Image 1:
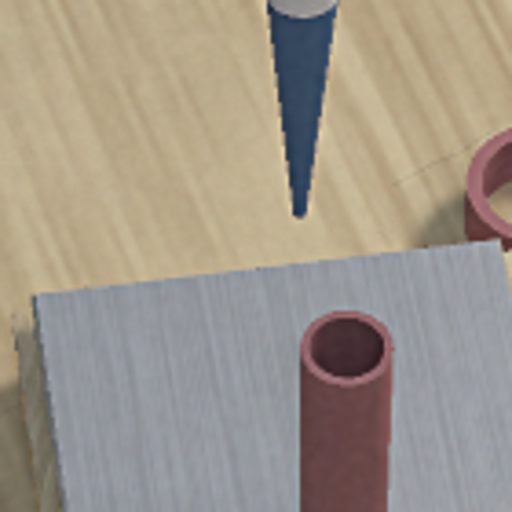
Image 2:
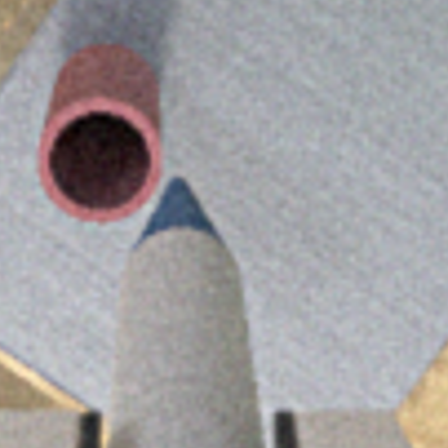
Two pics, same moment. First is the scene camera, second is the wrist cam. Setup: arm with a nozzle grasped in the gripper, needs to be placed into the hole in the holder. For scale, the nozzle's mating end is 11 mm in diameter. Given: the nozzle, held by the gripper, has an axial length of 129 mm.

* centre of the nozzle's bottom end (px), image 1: (299, 213)
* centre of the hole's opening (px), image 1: (347, 347)
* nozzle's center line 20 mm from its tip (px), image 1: (300, 131)
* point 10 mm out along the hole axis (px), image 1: (347, 310)
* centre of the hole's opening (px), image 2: (99, 161)
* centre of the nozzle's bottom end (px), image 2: (177, 185)
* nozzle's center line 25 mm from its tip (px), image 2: (179, 229)
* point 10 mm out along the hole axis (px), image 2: (98, 175)
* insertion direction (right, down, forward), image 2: [-0.01, -0.17, 0.98]
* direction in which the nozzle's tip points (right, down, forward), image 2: [0.00, -0.17, 0.98]
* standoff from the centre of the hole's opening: 28.5 mm
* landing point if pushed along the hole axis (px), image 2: (174, 144)
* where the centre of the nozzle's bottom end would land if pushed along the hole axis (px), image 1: (299, 322)

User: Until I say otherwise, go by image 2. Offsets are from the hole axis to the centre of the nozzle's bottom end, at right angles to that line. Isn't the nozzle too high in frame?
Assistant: Yes

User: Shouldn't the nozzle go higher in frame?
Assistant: No

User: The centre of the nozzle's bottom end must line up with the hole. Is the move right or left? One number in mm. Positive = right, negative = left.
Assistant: -9.3

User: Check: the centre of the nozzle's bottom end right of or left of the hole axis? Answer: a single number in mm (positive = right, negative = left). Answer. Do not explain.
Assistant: +9.3

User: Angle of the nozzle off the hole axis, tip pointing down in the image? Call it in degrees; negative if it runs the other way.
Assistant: 0
